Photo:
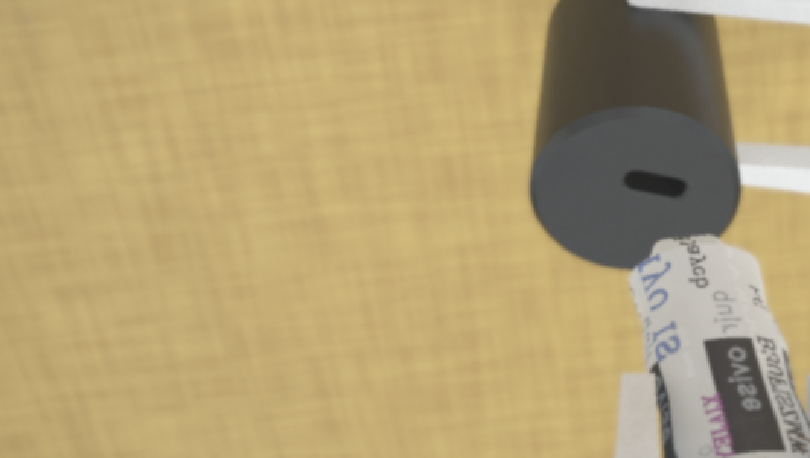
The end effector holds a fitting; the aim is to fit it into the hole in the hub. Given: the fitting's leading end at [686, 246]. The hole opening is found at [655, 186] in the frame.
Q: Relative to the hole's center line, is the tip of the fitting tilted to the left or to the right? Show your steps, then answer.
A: Tip at [686, 246]
30 mm back along its center line: [736, 437]
If it were straight, that would be at [701, 433]
The difference has a component of 35.8 px to the right
At about 9.19 px/mm, that's 35.8 / 9.19 = 3.9 mm
Its rear end leans asin(3.9 / 30) = 7° that way, so its tip points to the left
So: Left

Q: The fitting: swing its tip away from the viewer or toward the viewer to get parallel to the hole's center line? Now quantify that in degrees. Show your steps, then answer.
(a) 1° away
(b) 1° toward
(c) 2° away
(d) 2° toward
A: If it were straight, the fitting would be seen about 43° from end-on
It's seen about 45° from end-on
Its rear end leans 45 - 43 = 2° away from the viewer, so its tip points toward the viewer
So: c

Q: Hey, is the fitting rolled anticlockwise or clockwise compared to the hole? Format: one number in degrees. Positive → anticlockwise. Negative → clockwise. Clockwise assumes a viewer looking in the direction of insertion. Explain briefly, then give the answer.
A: Across its tip, its midline runs from [653, 249] to [718, 243]
Matched to the hole, that would run from [654, 243] to [717, 249]
So it's rolled about 15° anticlockwise
So: 15

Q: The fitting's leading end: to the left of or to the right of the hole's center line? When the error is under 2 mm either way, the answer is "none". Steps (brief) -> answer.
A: Tip at [686, 246], hole at [655, 186]
Gap along the axis ≈ 30.0 mm
Pushed straight in, it lands at [675, 116]
Its miss has a component of 24.8 px to the right
Scale that way ≈ 6.22 px/mm
Offset = 24.8 / 6.22 = 4.0 mm
So: Right

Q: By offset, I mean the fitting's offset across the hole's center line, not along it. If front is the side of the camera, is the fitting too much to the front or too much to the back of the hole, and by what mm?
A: Too much to the front, 13.9 mm.

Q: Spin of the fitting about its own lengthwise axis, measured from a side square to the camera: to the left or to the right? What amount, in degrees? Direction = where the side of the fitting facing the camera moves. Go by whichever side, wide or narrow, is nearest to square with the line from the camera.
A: Right, 12°

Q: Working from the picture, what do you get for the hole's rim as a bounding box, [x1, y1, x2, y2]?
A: [624, 172, 686, 199]

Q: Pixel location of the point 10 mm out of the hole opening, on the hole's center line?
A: [657, 226]

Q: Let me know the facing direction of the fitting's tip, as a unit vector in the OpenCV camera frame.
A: [-0.09, -0.59, 0.81]

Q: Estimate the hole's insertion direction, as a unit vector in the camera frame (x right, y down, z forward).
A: [0.04, -0.57, 0.82]

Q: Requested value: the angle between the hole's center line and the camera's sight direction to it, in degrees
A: 39°
